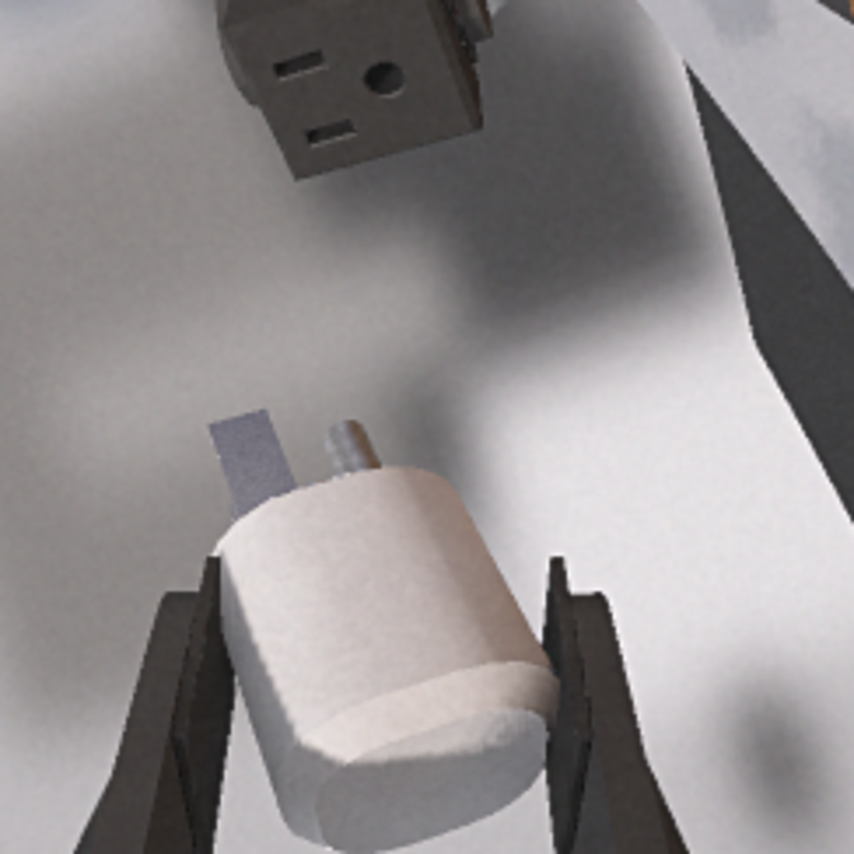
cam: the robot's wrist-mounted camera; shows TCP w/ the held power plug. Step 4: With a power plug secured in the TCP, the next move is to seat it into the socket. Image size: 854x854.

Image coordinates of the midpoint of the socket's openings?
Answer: (347, 90)
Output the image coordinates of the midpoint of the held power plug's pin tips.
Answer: (291, 448)
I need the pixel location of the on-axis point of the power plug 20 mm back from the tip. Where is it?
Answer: (347, 583)
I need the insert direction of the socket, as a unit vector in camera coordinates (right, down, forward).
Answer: [0.01, -0.65, 0.76]
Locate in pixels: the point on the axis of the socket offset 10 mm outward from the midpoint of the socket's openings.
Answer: (344, 129)
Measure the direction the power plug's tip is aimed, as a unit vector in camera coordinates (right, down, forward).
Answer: [-0.33, -0.54, 0.77]
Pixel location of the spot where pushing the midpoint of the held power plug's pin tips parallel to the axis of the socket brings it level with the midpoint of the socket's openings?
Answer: (321, 113)
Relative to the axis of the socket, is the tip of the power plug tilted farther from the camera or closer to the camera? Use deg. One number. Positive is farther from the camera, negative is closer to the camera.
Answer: 7.6
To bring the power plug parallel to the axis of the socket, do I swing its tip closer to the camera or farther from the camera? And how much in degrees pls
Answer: 7.6 degrees closer
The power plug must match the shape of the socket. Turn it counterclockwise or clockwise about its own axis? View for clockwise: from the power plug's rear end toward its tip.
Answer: counterclockwise
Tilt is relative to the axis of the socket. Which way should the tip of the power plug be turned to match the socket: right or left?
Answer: Right
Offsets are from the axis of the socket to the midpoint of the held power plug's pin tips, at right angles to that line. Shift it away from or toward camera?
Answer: Toward
